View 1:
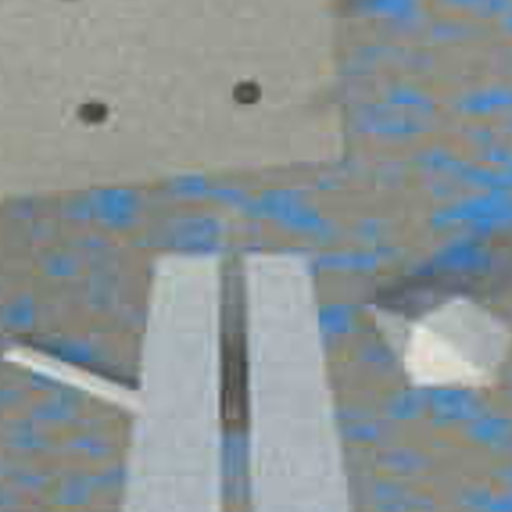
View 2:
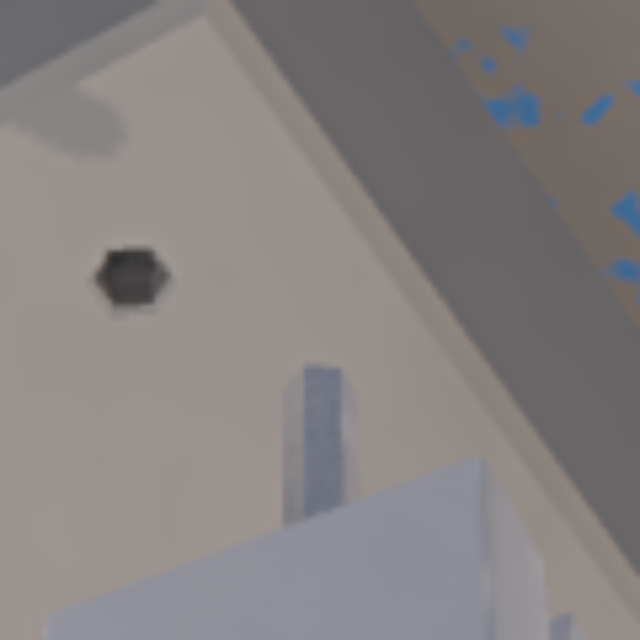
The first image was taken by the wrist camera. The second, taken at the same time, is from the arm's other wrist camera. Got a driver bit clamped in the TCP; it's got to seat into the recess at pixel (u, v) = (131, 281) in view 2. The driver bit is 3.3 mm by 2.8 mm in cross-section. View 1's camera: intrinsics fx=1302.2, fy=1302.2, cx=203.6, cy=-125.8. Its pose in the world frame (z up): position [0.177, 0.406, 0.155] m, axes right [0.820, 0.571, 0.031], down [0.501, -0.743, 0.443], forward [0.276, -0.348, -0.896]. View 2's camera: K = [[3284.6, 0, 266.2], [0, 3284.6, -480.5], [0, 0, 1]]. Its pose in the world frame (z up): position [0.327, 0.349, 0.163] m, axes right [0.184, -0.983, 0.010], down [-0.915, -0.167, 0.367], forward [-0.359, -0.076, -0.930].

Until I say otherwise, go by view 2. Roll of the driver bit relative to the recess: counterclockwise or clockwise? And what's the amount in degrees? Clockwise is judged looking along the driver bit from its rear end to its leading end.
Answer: 6 deg clockwise
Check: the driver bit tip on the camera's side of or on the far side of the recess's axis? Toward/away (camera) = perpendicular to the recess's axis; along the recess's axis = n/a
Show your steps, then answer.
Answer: View 2: leading end at (319, 389), recess at (131, 281)
View 1: leading end at (230, 212), recess at (247, 95)
Let g be the gap along the axis, d the offset away from view 2's camera, and s the offset to the right in view 2
s ≈ 8.8 mm
In view 2 it looks 4.3 mm out along the axis: 0.57 g + 0.82 d - 0.04 s = 4.3
In view 1 it looks 12.7 mm out along the axis: 0.59 g - 0.41 d + 0.7 s = 12.7
Solving: g = 10.1 mm, d = -1.4 mm
Answer: camera's side
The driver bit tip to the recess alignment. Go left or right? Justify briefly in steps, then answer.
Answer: Leading end at (319, 389), recess at (131, 281)
Gap along the axis ≈ 10.3 mm
Pushed straight in, it lands at (314, 257)
Its miss has a component of 183.3 px right
Scale that way ≈ 20.93 px/mm
Offset = 183.3 / 20.93 = 8.8 mm
Answer: left
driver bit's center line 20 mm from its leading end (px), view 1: (233, 343)
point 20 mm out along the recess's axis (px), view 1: (259, 210)
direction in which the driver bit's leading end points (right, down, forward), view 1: [0.01, -0.41, 0.91]
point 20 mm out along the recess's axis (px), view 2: (117, 557)
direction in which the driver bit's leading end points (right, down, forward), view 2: [0.01, -0.41, 0.91]
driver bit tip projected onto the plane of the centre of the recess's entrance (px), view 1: (226, 154)
